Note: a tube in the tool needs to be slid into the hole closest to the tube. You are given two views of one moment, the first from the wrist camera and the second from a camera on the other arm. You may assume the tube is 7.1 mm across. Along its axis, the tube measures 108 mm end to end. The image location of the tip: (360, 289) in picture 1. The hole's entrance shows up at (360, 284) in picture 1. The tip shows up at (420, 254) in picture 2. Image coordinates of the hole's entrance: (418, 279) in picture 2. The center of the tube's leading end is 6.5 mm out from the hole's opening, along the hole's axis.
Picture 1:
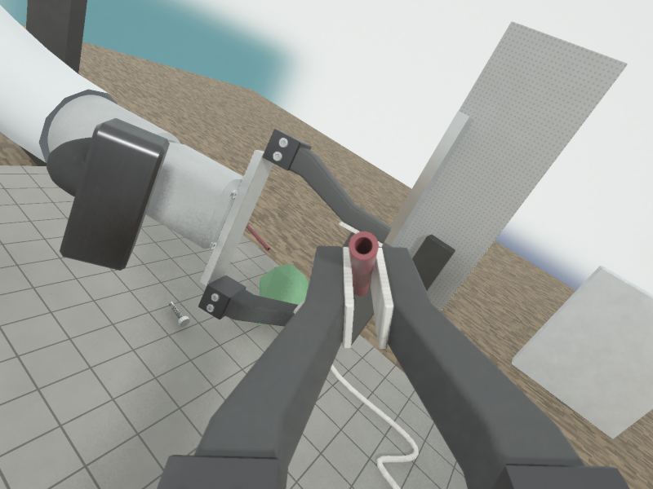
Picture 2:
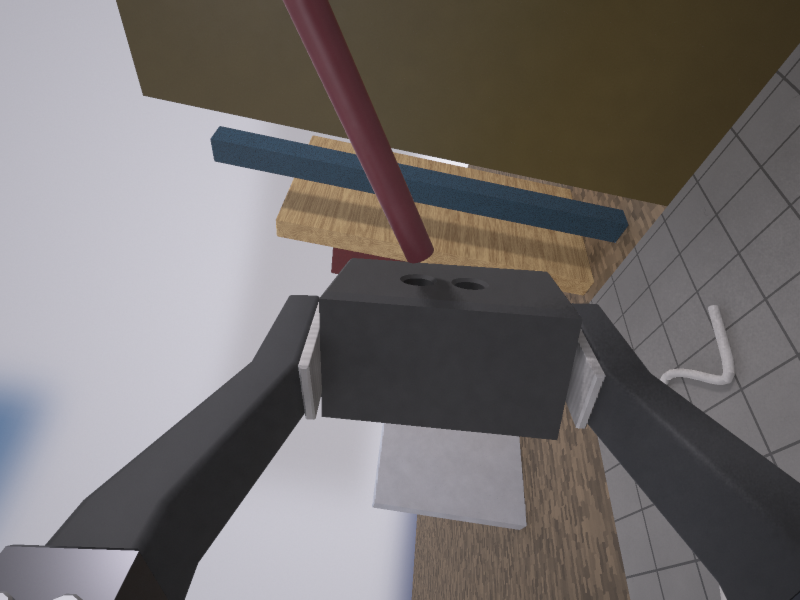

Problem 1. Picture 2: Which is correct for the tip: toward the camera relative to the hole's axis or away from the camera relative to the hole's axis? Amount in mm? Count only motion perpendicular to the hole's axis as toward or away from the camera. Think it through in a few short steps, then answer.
Picture 2: tip at (420, 254), hole at (418, 279)
Picture 1: tip at (360, 289), hole at (360, 284)
Let g be the gap along the axis, d the offset away from picture 2's camera, and s the offset to the right in picture 2
s ≈ 0.0 mm
In picture 2 it looks 6.2 mm out along the axis: 0.95 g + 0.31 d = 6.2
In picture 1 it looks 0.0 mm across the axis (right is positive): 0.8 d - 0.6 s = 0.0
Solving: g = 6.5 mm, d = 0.0 mm
=> 0.0 mm
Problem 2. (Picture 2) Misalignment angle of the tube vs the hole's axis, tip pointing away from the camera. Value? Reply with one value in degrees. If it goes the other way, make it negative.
18
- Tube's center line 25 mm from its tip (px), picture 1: (361, 284)
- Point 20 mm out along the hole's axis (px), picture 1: (362, 300)
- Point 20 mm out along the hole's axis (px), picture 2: (423, 197)
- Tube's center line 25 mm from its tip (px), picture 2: (377, 159)
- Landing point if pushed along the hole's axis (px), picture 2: (418, 279)
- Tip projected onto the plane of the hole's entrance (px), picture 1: (360, 284)
